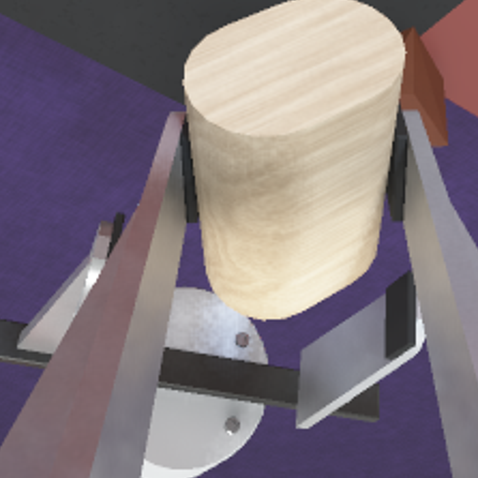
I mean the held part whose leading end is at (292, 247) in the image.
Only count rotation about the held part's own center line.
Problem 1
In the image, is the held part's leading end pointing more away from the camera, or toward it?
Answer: away

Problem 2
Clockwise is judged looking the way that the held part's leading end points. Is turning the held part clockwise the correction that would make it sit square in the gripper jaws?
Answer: yes

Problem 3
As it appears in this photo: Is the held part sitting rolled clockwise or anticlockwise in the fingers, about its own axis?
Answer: anticlockwise

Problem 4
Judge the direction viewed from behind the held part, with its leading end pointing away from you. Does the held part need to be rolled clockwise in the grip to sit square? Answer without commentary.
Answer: yes

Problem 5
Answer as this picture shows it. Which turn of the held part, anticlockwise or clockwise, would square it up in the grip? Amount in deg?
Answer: clockwise, 32°
